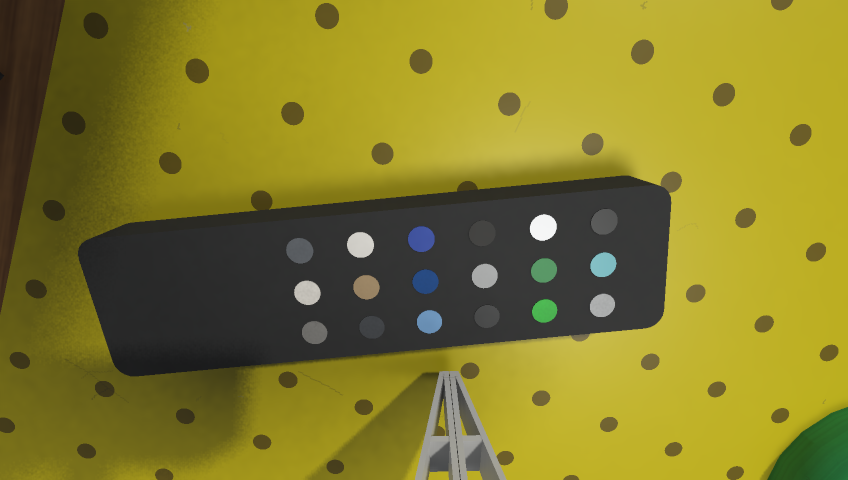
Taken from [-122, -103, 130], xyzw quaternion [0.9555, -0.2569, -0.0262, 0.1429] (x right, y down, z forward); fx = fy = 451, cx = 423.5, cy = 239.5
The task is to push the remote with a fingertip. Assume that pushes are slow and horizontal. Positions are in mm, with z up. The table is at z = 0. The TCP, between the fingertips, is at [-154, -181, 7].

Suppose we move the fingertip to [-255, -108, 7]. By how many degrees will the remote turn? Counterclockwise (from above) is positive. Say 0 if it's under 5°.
0
